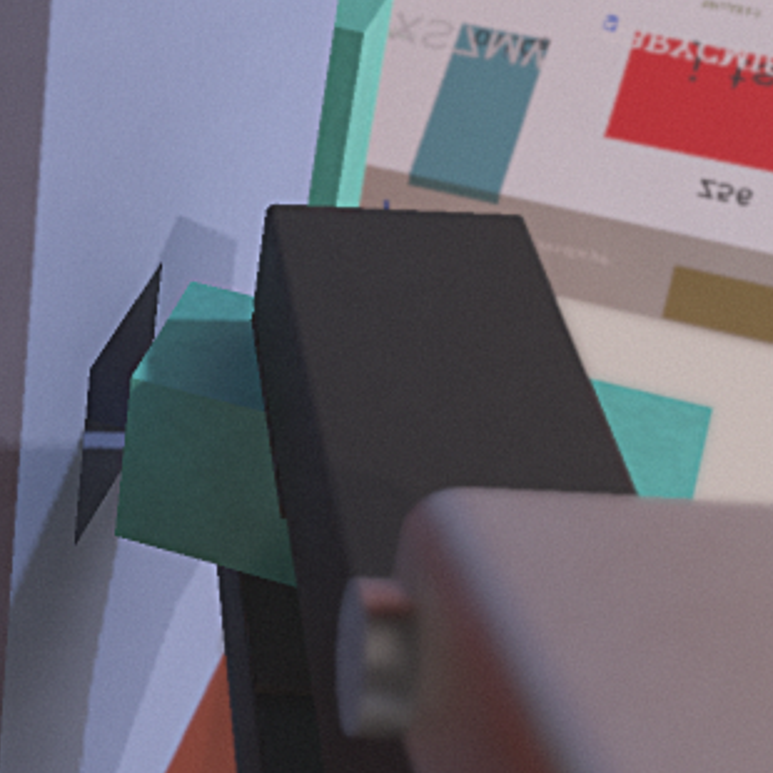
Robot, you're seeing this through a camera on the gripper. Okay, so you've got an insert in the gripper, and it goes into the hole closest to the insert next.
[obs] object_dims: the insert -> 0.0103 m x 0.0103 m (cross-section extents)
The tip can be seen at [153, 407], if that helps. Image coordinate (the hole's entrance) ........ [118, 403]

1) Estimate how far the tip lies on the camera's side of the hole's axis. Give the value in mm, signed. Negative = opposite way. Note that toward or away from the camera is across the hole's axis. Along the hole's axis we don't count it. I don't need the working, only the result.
0
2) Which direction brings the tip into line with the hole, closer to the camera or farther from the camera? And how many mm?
0 mm
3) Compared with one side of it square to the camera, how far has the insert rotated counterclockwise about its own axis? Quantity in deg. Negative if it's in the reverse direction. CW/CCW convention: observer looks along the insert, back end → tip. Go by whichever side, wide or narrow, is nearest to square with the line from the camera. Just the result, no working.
+36
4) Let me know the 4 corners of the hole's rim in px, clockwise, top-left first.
[162, 260], [143, 433], [73, 548], [89, 368]
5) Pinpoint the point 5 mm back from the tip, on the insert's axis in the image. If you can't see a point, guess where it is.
[242, 430]
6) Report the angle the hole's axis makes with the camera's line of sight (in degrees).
77°
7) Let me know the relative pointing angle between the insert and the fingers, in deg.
70°
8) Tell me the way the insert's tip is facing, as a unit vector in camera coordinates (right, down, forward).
[-0.92, -0.25, 0.31]
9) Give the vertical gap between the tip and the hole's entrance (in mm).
2 mm
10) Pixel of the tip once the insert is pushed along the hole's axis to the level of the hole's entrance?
[118, 398]
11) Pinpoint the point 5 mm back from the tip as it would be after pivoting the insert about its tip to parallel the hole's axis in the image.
[242, 431]
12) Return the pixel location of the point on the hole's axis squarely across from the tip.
[152, 412]
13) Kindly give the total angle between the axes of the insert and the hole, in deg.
1°
